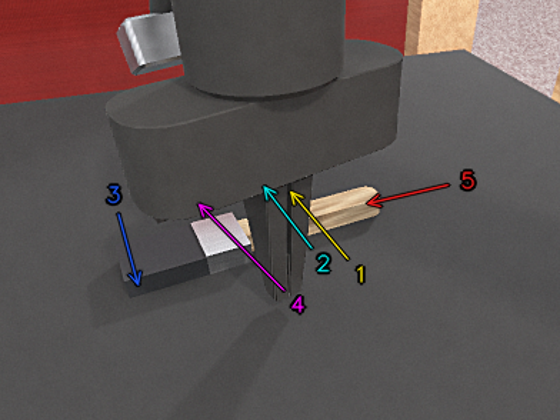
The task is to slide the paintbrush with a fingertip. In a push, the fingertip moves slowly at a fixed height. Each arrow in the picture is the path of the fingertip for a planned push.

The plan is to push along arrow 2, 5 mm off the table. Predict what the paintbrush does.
It slides, and turns counterclockwise by about 45° (seen from above).
